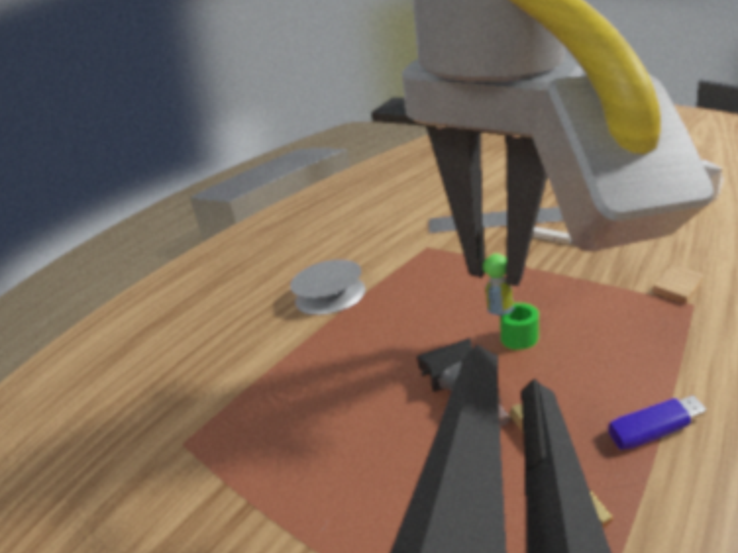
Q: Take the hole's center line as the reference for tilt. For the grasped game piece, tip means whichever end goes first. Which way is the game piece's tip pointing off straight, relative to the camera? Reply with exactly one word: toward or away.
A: toward

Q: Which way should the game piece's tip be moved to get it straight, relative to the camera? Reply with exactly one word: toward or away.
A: away

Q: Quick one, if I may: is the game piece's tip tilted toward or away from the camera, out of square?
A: Toward

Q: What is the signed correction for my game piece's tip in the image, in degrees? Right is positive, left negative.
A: -4°

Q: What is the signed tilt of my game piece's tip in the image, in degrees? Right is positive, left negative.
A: 4°

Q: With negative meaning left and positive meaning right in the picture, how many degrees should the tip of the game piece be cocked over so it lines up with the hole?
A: -4°

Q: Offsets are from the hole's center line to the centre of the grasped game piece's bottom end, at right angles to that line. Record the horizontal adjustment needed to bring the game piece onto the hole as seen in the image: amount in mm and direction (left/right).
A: 11.3 mm right

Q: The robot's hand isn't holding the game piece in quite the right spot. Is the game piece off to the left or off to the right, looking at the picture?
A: It's off to the left.

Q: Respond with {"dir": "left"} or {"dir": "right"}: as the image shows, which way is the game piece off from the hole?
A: {"dir": "left"}
